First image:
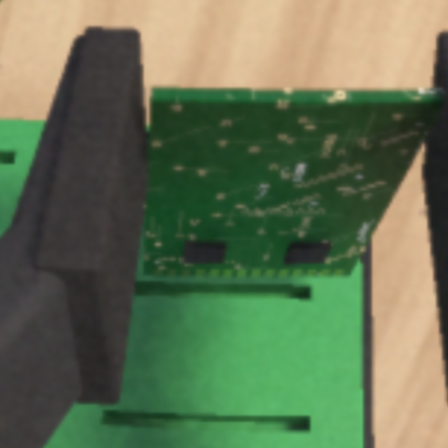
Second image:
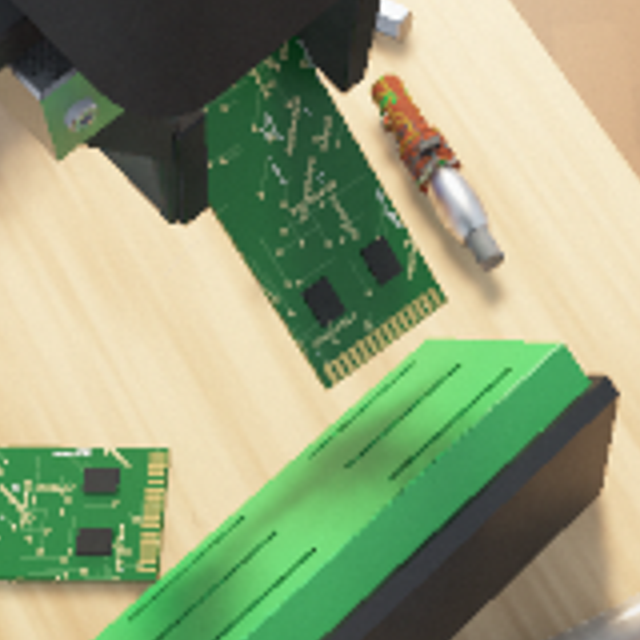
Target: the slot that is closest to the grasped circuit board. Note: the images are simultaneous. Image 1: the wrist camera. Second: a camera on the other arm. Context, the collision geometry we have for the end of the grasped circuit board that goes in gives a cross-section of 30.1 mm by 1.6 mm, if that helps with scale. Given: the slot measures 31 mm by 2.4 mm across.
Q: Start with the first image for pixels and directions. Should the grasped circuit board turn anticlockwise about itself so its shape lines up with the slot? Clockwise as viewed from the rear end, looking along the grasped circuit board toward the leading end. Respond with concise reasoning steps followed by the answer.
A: Across its leading end, its midline runs from (143, 270) to (349, 271)
Matched to the slot, that would run from (143, 266) to (349, 276)
So it's rolled about 3° anticlockwise
Answer: no

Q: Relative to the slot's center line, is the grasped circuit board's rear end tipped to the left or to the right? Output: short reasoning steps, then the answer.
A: Leading end at (246, 272)
50 mm back along its center line: (286, 142)
If it were straight, that would be at (240, 142)
The difference has a component of 45.4 px to the right
At about 9.14 px/mm, that's 45.4 / 9.14 = 5.0 mm
Its rear end leans asin(5.0 / 50) = 6° that way, so its leading end points to the left
Answer: right

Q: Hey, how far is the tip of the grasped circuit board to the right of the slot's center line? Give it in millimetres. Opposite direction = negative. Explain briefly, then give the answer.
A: Leading end at (246, 272), slot at (211, 290)
Gap along the axis ≈ 12.5 mm
Pushed straight in, it lands at (247, 295)
Its miss has a component of 36.2 px to the right
Scale that way ≈ 6.46 px/mm
Offset = 36.2 / 6.46 = 5.6 mm
Answer: +5.6

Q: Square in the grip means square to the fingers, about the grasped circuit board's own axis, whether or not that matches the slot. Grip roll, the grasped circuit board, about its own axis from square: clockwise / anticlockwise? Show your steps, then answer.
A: Across its leading end, its midline runs from (143, 270) to (349, 271)
Square in the fingers, that would run from (143, 266) to (349, 276)
So it's rolled about 3° anticlockwise
Answer: anticlockwise

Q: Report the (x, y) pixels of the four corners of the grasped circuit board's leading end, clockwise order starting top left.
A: (143, 265), (348, 266), (349, 276), (143, 276)

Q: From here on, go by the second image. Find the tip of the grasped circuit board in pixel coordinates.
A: (387, 345)

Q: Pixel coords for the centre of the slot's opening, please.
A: (403, 415)

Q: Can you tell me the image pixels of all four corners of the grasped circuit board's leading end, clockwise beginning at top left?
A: (325, 390), (444, 301), (448, 301), (328, 390)

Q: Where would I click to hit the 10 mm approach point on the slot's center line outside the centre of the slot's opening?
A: (372, 374)

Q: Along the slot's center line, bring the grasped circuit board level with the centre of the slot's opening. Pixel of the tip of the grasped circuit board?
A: (425, 396)
